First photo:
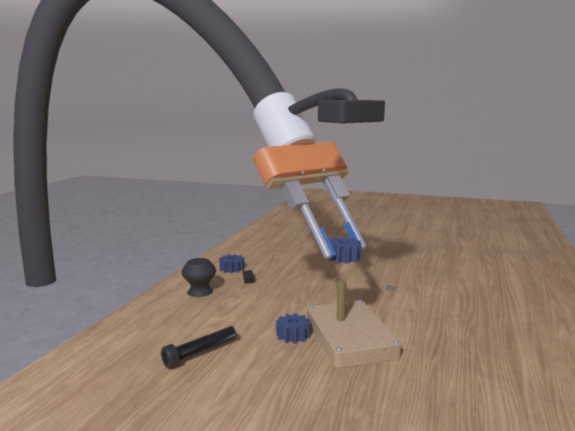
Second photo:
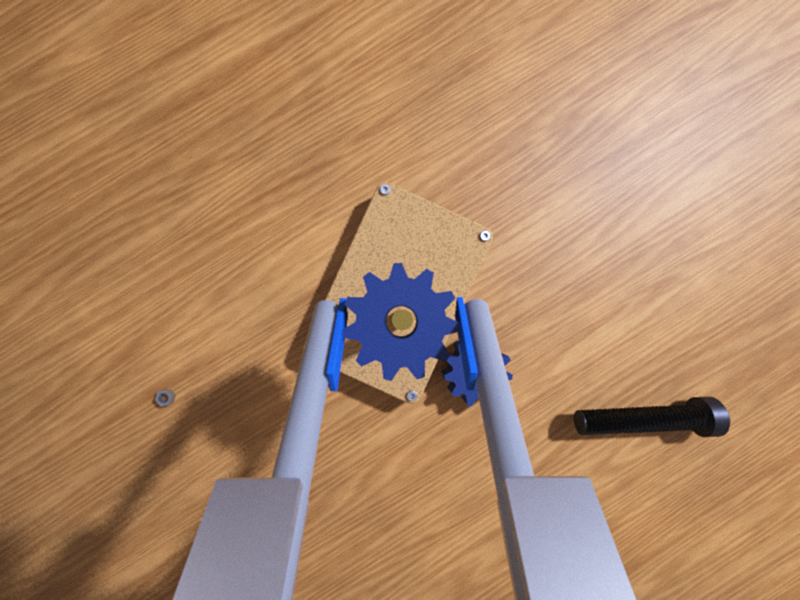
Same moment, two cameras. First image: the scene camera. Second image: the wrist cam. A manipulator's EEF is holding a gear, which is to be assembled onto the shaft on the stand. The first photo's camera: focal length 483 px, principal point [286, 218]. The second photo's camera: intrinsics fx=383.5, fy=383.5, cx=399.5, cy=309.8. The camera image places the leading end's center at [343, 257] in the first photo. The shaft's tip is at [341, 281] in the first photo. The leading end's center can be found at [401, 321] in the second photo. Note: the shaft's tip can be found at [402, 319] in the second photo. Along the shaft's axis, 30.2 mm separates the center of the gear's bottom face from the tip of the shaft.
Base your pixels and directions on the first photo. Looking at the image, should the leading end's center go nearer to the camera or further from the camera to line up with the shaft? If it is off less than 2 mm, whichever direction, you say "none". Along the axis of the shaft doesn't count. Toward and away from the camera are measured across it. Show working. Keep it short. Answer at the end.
Leading end at [343, 257], shaft at [341, 281]
Gap along the axis ≈ 30.2 mm
Pushed straight on, it lands at [342, 281]
Its miss has a component of 0.3 px further from the camera
Scale that way ≈ 0.32 px/mm
Offset = 0.3 / 0.32 = 0.9 mm
Answer: none
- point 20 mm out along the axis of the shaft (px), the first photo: [342, 266]
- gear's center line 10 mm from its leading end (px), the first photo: [343, 249]
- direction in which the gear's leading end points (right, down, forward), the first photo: [-0.01, 0.97, 0.25]
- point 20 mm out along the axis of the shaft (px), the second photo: [403, 320]
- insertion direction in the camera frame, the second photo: [-0.02, 0.00, 1.00]
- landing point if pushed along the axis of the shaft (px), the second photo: [399, 319]
